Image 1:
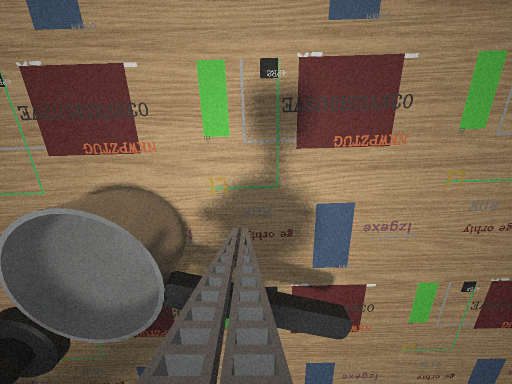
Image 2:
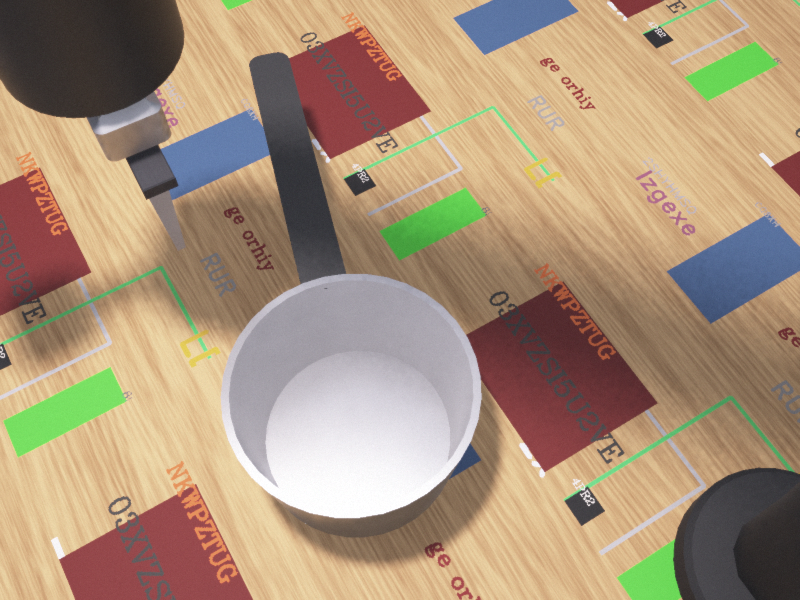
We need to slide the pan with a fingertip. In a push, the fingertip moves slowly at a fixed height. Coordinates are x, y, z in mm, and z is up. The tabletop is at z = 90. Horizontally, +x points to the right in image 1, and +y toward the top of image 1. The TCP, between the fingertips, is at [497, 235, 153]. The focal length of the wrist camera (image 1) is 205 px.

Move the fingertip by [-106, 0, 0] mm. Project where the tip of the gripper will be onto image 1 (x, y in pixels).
[82, 231]

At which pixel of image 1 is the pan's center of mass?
[131, 253]

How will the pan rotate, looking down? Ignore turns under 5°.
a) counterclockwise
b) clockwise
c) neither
a
